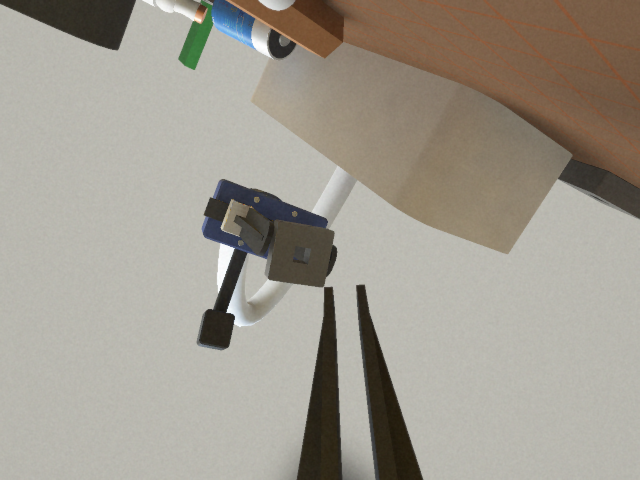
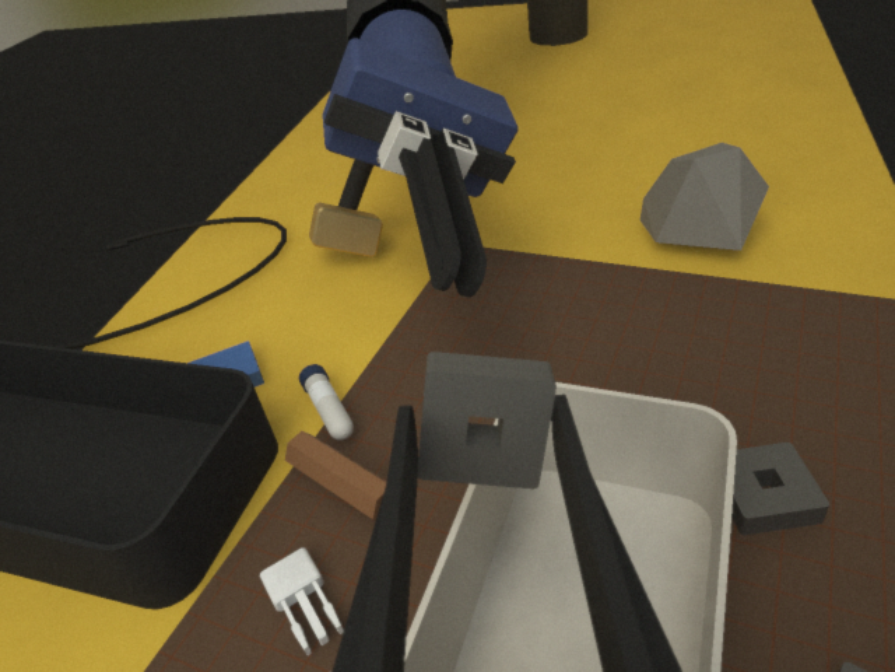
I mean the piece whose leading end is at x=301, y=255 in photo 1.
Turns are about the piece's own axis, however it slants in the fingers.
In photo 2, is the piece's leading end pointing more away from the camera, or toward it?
Away
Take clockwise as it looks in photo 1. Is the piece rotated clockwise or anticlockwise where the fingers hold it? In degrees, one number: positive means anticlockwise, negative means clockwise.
10.0
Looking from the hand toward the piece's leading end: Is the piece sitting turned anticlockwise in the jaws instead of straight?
No
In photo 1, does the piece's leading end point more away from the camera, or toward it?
Toward
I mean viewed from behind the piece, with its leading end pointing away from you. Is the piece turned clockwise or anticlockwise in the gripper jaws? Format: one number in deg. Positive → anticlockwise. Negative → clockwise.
-10.0
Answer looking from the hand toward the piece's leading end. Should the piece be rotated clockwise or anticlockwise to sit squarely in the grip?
Anticlockwise
